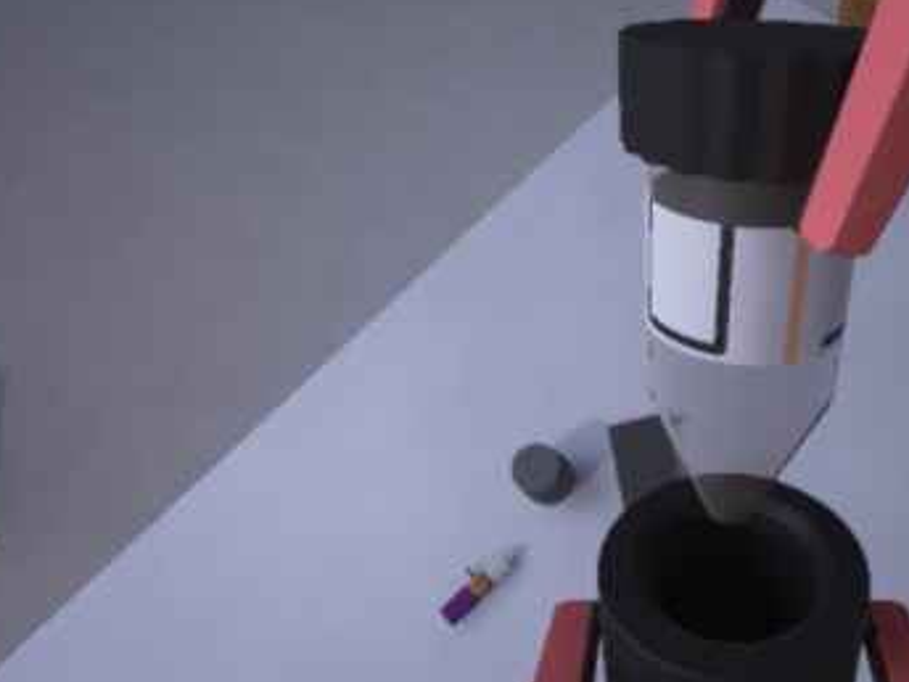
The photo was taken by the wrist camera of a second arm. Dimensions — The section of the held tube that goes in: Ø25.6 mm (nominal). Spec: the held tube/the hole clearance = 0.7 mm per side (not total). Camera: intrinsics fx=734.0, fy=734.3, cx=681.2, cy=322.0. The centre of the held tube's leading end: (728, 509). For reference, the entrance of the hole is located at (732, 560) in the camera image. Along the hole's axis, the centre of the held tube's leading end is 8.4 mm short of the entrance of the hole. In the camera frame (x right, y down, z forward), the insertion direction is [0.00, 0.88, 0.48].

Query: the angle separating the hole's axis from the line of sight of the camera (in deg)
44 deg
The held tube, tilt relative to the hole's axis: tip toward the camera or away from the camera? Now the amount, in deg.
toward, 1 deg
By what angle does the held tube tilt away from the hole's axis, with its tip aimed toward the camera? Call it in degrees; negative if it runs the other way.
1
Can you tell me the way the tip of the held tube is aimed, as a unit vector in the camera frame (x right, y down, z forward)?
[-0.03, 0.88, 0.47]
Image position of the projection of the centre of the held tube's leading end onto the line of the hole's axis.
(734, 518)
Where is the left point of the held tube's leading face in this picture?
(707, 507)
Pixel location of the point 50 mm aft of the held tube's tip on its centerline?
(754, 187)
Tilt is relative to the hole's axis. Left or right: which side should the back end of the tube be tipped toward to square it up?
Left
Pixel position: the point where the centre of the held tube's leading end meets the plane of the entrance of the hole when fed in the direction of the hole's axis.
(727, 550)
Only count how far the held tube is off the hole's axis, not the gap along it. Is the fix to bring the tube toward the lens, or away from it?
Toward the lens, 2.0 mm.
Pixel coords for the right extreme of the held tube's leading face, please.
(749, 511)
